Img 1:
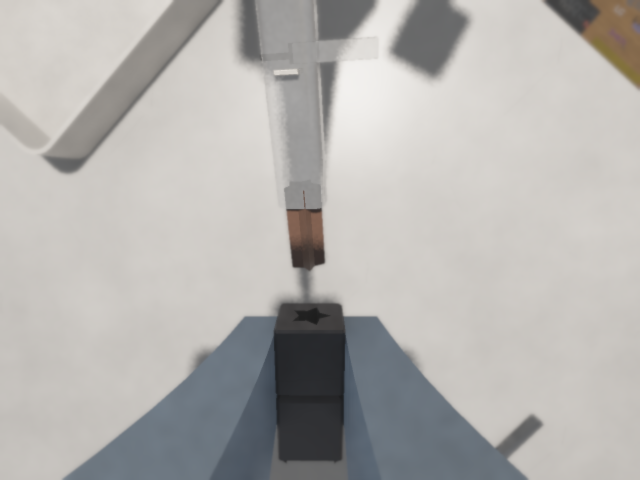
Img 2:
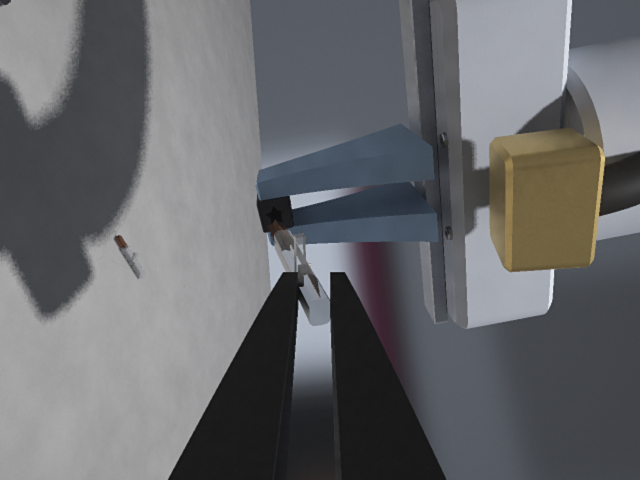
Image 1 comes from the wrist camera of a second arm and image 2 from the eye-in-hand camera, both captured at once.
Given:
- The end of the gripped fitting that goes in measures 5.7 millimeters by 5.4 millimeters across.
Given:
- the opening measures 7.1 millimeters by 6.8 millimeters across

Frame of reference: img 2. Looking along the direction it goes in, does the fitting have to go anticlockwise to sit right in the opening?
Yes
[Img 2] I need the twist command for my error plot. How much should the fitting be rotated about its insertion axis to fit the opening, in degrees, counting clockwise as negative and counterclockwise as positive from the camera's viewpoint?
10°
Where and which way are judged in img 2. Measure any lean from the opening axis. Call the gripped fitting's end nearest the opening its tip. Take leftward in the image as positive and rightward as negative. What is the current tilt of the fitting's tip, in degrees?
11°
